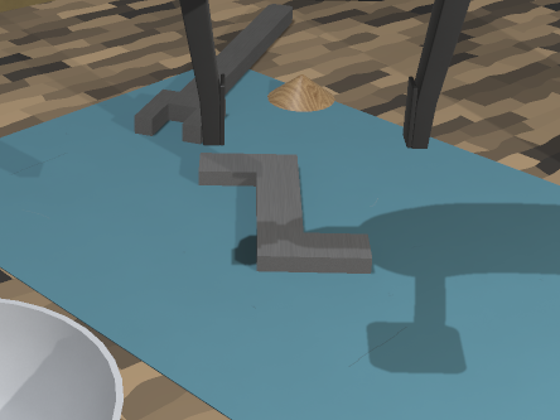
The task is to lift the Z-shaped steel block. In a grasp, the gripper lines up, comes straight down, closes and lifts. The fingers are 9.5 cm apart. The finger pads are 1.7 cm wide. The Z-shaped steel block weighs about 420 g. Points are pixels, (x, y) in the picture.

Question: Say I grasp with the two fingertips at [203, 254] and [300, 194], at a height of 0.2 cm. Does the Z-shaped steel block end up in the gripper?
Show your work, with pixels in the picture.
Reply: Way in: a finger hits the Z-shaped steel block at [293, 178].
Answer: No.
